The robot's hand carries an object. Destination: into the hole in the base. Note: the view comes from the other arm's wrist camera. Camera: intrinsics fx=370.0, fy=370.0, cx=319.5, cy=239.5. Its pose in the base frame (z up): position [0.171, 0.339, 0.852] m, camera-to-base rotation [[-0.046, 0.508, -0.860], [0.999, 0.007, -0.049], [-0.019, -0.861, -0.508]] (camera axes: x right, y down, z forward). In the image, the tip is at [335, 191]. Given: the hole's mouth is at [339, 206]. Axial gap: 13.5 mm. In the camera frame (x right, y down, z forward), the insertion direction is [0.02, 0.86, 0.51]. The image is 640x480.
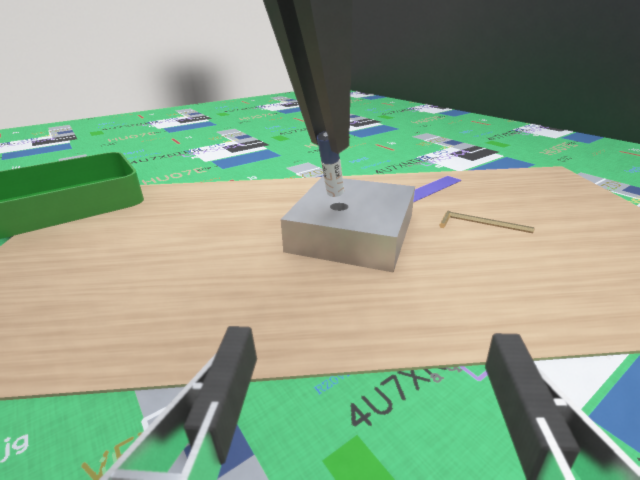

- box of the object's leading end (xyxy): [326, 186, 344, 197]
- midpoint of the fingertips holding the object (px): [330, 146]
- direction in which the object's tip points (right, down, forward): [0.16, 0.70, 0.70]
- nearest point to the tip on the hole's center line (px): [339, 191]
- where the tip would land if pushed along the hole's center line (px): [335, 206]
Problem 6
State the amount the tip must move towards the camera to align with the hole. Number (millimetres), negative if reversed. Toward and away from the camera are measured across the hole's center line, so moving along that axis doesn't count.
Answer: -0.6
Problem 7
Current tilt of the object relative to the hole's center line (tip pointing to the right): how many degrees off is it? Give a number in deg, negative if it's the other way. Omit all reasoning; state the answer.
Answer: 7.3
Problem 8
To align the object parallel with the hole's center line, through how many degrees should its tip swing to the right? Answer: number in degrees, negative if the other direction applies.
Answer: -7.3
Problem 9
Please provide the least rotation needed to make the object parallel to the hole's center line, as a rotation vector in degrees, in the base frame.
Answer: [-7, -15, 0]
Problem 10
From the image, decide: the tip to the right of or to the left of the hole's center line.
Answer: left
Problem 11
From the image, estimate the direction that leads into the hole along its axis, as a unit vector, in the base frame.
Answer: [0.00, 0.00, -1.00]
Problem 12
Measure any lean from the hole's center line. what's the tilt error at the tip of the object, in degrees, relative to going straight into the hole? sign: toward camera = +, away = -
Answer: -14.6°
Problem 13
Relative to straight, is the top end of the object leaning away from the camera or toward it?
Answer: It leans 14.6 degrees toward the camera.
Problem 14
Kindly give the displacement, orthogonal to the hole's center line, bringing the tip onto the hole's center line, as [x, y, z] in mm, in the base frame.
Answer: [-0.6, 3.1, 0.0]
